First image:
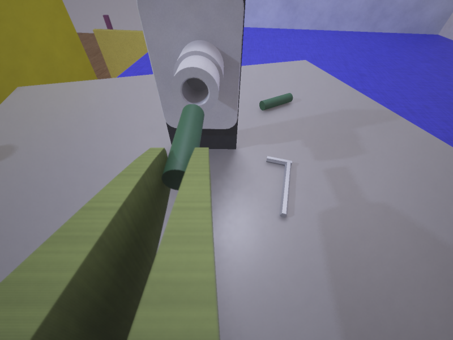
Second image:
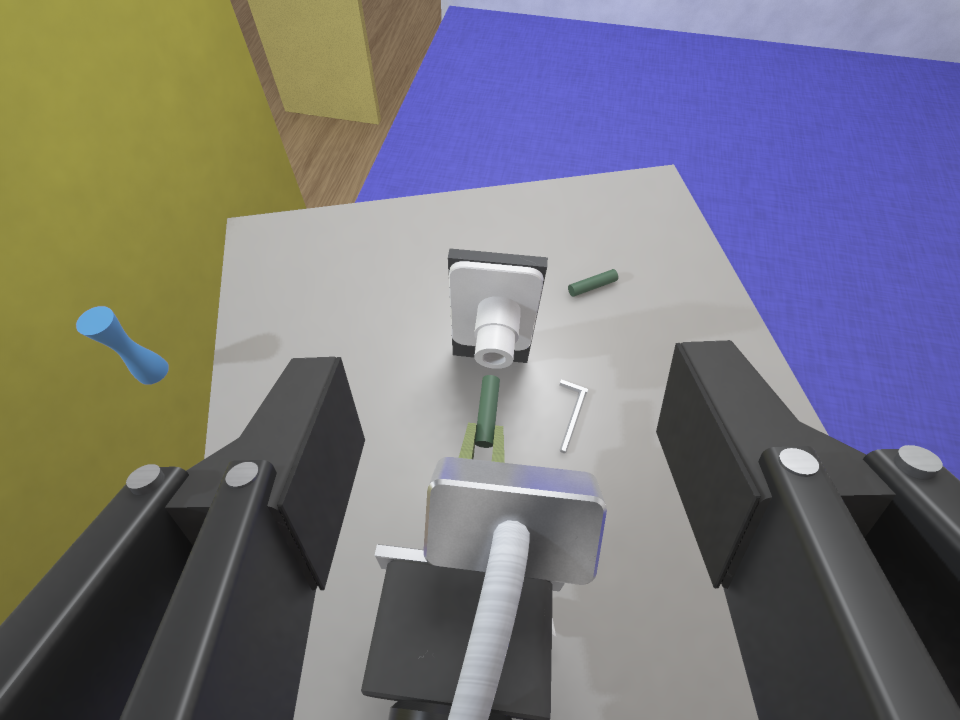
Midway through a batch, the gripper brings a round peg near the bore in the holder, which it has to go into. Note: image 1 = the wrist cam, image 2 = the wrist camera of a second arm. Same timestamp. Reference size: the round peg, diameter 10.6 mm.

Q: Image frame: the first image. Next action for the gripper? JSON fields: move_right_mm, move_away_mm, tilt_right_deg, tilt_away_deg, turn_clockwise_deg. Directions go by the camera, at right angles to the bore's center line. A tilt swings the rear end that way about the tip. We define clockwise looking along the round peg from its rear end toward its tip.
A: {"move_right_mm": -1.6, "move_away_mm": -5.5, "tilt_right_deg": 0, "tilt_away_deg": 0, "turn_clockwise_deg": 0}
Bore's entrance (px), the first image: (195, 92)
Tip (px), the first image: (193, 114)
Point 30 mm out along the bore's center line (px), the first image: (186, 126)
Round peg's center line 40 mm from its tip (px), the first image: (179, 176)
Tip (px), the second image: (491, 379)
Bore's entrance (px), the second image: (493, 358)
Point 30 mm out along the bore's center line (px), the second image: (488, 403)
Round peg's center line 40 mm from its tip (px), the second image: (484, 441)
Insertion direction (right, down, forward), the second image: [0.12, -0.86, 0.49]
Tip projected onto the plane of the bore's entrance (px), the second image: (492, 363)
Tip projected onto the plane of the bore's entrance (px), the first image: (195, 102)
